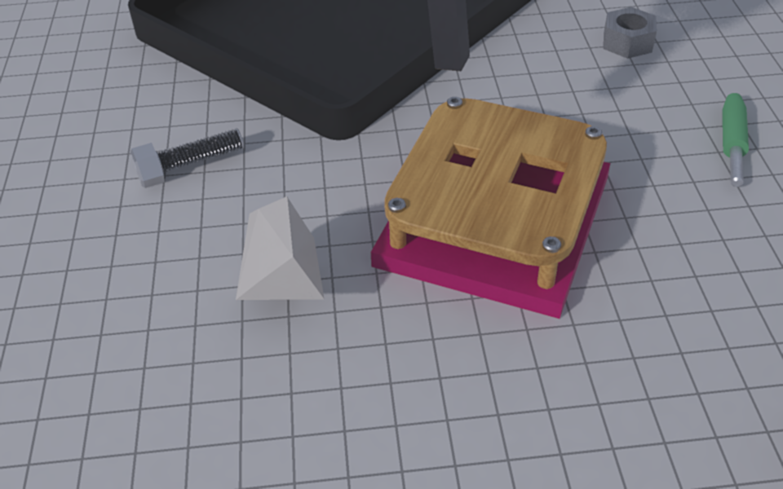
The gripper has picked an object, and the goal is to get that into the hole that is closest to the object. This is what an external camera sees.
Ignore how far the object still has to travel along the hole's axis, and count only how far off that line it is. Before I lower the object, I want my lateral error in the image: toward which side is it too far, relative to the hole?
The left.
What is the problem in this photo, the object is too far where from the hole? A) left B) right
A
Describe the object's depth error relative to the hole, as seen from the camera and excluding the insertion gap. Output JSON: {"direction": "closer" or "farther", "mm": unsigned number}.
{"direction": "farther", "mm": 1.2}
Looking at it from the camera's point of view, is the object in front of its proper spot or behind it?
behind
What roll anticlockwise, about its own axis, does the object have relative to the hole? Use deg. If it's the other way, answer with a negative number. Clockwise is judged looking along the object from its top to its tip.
1
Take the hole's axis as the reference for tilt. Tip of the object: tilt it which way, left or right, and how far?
6° to the left
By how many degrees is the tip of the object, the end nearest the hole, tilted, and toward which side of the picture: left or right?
6° to the right
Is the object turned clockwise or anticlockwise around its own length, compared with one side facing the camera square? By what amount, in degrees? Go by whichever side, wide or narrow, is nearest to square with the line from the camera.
21° clockwise
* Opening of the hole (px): [462, 155]
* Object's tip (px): [452, 63]
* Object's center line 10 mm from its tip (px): [449, 33]
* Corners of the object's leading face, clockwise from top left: [445, 55], [467, 58], [460, 71], [437, 69]
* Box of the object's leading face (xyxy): [437, 55, 467, 71]
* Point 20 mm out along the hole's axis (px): [464, 103]
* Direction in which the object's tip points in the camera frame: [0.13, 0.71, 0.69]
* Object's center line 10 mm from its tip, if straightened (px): [453, 33]
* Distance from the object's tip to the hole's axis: 4.1 mm
